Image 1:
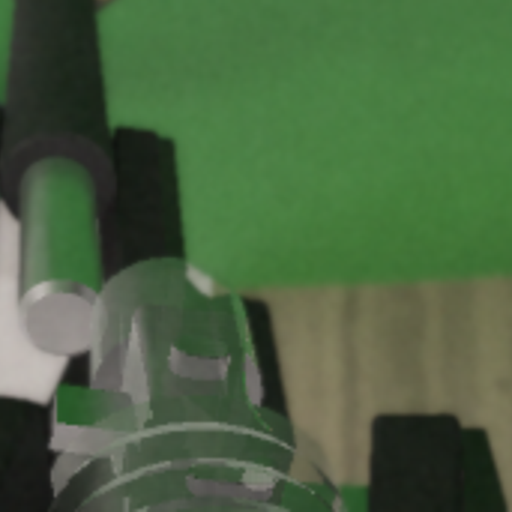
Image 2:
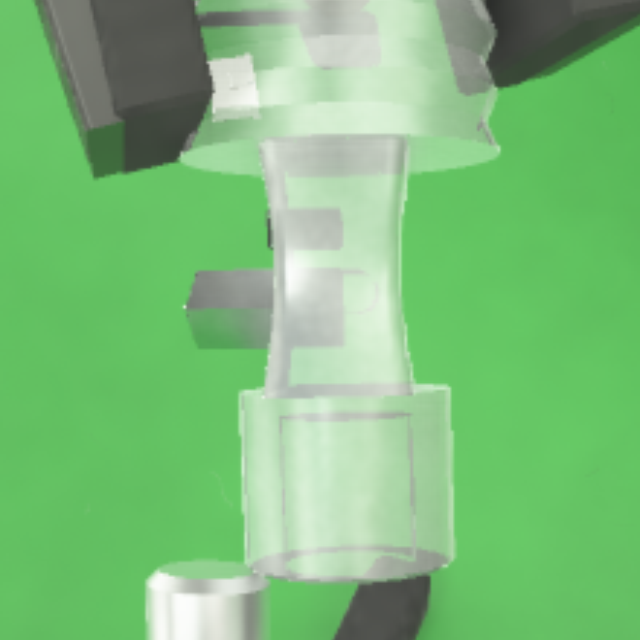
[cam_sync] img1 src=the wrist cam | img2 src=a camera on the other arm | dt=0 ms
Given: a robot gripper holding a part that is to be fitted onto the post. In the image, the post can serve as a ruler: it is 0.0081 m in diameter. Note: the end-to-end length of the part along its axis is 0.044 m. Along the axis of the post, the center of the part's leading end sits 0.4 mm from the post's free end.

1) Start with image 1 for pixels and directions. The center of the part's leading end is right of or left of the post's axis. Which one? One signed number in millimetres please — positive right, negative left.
9.3

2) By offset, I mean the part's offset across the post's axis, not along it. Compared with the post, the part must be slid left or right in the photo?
Left

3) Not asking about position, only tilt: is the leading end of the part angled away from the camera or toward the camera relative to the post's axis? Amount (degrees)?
0°
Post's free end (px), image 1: (62, 323)
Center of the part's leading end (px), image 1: (168, 322)
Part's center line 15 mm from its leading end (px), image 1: (180, 420)
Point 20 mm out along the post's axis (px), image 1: (70, 461)
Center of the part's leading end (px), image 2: (350, 563)
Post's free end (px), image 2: (207, 569)
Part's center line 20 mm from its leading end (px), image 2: (341, 256)
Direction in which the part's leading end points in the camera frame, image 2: [0.03, 1.00, -0.07]
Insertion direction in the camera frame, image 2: [-0.01, 1.00, -0.08]
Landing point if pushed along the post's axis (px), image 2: (350, 569)
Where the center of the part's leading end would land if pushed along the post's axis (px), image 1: (167, 320)
